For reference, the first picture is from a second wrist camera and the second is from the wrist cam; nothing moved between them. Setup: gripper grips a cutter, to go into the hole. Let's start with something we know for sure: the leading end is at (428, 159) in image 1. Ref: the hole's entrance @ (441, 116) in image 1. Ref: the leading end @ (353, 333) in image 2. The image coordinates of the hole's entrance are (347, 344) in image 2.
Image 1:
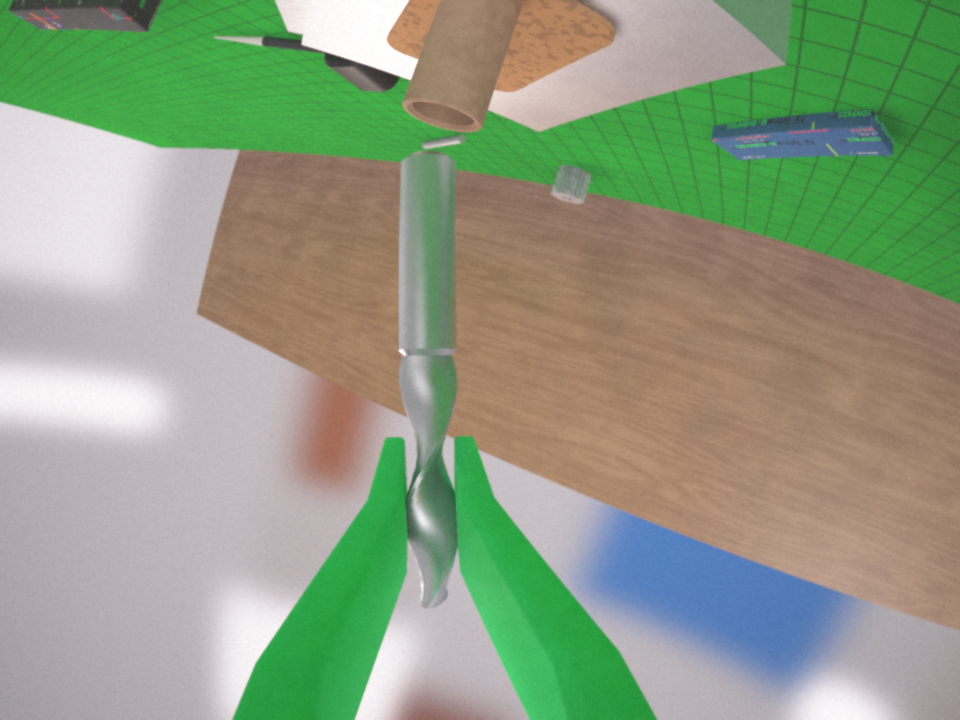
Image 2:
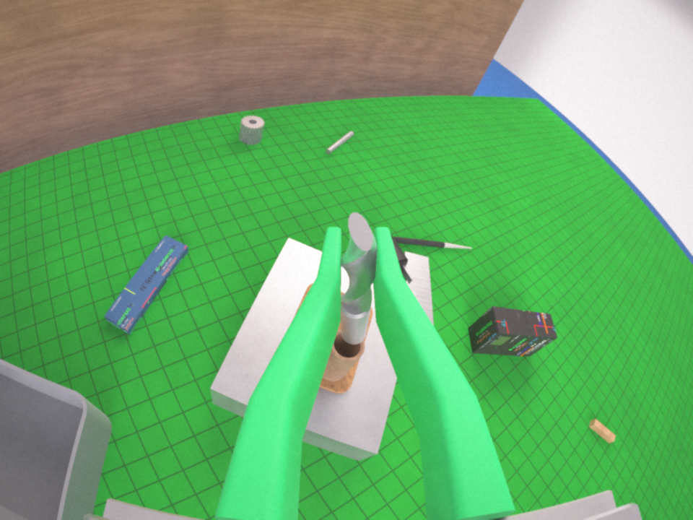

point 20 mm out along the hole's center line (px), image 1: (416, 195)
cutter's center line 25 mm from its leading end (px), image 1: (427, 261)
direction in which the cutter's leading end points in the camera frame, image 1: [-0.02, -1.00, 0.03]
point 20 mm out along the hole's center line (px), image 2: (359, 328)
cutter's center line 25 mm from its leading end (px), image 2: (354, 318)
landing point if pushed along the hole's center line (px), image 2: (347, 341)
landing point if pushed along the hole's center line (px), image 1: (441, 118)
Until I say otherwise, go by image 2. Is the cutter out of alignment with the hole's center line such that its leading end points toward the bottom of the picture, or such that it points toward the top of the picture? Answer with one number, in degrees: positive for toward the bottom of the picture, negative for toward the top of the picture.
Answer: -11
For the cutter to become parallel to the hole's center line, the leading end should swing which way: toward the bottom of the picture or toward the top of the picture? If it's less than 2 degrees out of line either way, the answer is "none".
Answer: down
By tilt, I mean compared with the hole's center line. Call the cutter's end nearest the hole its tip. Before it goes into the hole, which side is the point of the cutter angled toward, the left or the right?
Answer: It's angled toward the right.
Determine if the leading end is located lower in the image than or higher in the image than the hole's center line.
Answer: higher
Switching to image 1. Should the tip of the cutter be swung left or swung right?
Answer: It should be swung right.
